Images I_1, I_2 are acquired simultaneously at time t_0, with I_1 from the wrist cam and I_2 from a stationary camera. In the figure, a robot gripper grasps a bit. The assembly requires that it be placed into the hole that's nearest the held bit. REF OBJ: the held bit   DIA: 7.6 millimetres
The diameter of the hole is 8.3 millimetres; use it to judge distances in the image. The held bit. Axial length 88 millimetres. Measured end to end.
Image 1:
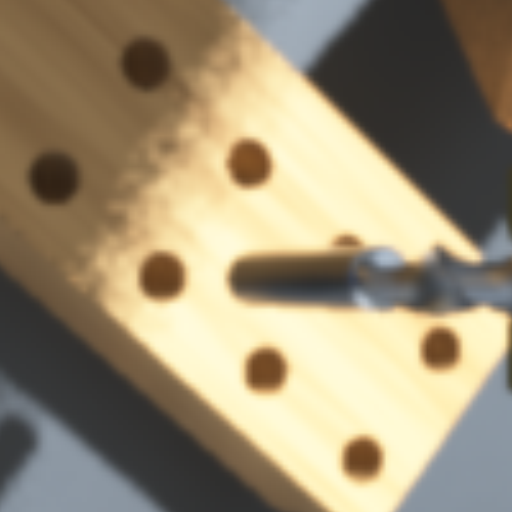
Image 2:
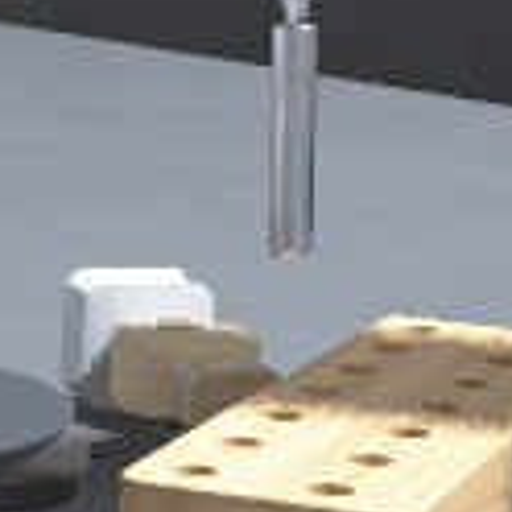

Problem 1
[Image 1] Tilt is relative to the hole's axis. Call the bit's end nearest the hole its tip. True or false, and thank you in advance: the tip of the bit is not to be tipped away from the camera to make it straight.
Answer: True
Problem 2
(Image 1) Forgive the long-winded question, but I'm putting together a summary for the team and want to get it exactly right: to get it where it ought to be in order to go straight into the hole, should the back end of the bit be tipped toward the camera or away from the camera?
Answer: Away
